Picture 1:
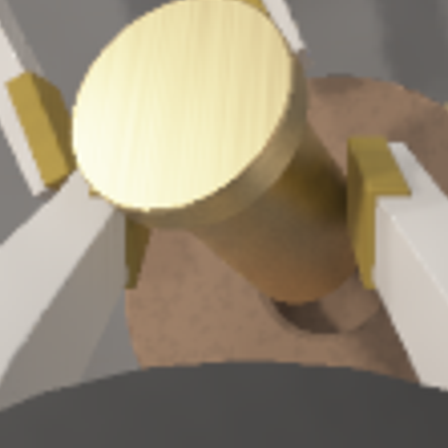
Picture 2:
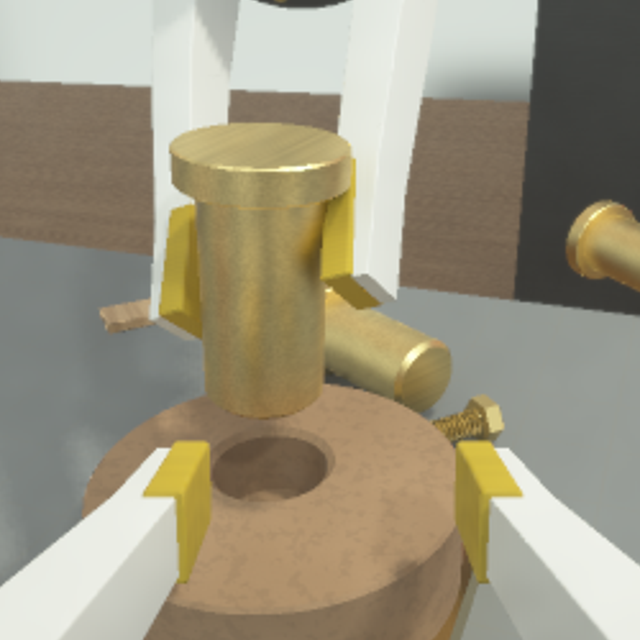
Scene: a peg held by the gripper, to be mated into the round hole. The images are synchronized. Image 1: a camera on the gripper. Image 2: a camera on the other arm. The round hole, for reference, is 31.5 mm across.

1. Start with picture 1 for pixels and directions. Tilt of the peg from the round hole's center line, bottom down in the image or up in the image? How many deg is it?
0°
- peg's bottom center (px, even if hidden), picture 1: [304, 237]
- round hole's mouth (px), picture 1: [326, 265]
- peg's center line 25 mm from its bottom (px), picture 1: [262, 191]
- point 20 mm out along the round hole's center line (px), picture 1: [303, 234]
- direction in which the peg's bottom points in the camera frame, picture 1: [0.38, 0.50, 0.78]
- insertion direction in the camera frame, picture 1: [0.31, 0.52, 0.79]
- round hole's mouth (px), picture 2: [269, 461]
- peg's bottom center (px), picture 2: [264, 391]
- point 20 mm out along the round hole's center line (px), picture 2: [264, 398]
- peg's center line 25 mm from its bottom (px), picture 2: [263, 303]
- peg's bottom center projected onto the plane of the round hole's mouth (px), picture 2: [270, 459]
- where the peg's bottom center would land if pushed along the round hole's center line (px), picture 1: [327, 270]
